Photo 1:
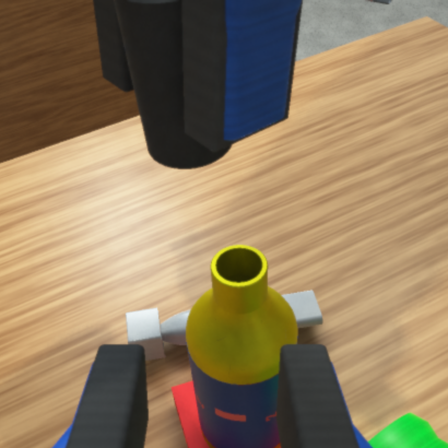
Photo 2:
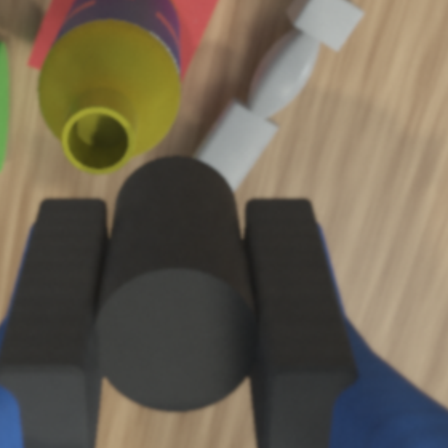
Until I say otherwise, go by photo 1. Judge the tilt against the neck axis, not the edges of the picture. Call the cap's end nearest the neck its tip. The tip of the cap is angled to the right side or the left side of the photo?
It is angled to the right side.
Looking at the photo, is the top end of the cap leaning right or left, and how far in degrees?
Left, 2°
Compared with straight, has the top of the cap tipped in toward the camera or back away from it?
It has tipped 2 degrees in toward the camera.
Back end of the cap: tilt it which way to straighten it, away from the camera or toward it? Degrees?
Away from the camera, 2°
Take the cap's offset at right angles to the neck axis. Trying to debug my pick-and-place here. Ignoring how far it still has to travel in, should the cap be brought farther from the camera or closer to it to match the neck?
Closer
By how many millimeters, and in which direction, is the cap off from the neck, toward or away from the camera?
9.8 mm away from the camera
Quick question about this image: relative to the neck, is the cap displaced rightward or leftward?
It's displaced leftward.
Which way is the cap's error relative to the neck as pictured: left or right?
Left
